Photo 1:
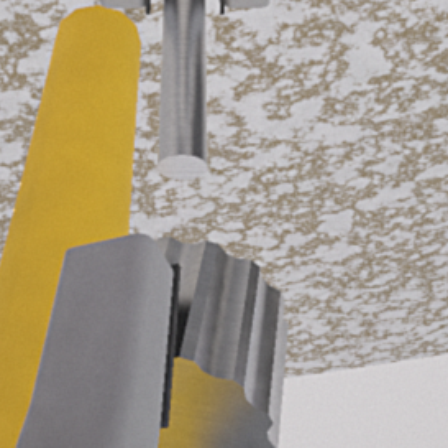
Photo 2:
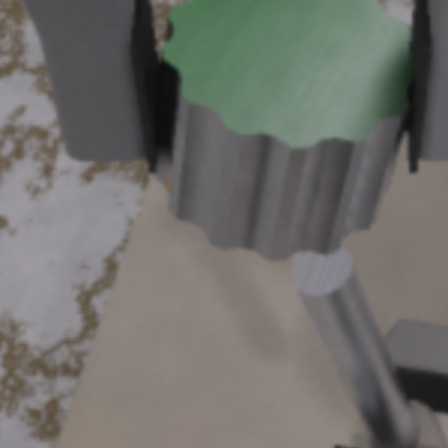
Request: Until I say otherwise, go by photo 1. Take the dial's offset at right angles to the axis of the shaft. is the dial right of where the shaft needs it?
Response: yes
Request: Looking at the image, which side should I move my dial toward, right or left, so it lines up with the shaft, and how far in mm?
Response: Left, 1 mm
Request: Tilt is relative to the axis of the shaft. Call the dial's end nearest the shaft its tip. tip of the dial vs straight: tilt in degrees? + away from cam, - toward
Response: +21.3°
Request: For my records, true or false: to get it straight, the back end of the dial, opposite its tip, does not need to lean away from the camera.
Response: False
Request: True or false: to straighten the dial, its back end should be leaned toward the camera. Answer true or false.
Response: false
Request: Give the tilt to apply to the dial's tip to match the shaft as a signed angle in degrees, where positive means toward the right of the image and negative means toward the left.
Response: -10.3°
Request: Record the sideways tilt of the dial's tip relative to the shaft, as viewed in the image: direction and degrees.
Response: Right, 10.3°
